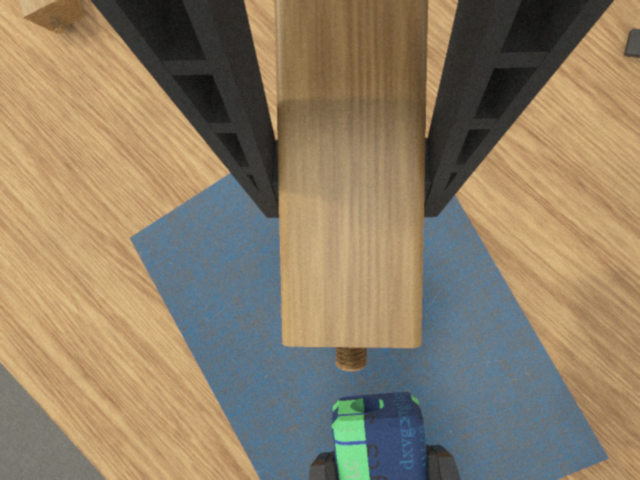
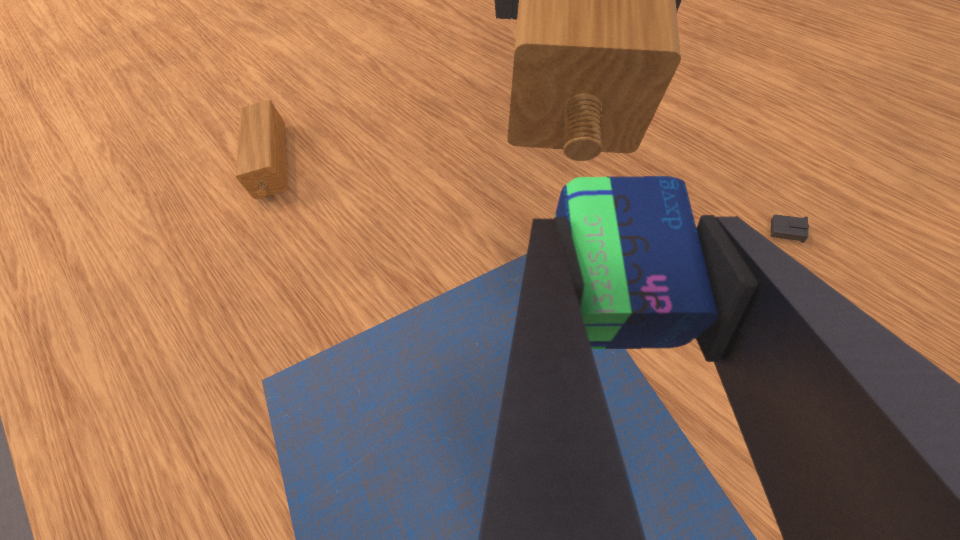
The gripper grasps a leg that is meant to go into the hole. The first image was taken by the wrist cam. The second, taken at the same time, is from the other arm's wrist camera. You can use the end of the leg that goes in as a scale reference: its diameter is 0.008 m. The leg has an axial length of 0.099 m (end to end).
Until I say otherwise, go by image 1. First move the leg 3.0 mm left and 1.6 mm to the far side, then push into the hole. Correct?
Not yet. That move goes the wrong way. Swing the leg's tail end 5 degrees left and 5 degrees to the far side, pivoting on its tip. Shift the leg 3.0 mm right and 1.6 mm to the far side. Then guide it straight in.
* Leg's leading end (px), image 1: (351, 364)
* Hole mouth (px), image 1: (367, 404)
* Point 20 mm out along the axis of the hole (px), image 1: (359, 329)
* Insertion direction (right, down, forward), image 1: [0.11, 0.99, 0.11]
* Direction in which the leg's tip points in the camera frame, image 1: [0.01, 0.98, 0.20]
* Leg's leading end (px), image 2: (582, 150)
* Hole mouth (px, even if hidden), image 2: (602, 202)
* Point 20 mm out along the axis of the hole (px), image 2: (590, 125)
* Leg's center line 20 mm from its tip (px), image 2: (583, 74)
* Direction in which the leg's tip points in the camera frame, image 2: [-0.09, 0.93, -0.37]
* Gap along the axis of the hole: 11.6 mm
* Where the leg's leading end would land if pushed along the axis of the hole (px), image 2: (588, 197)
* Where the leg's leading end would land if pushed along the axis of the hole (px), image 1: (355, 408)
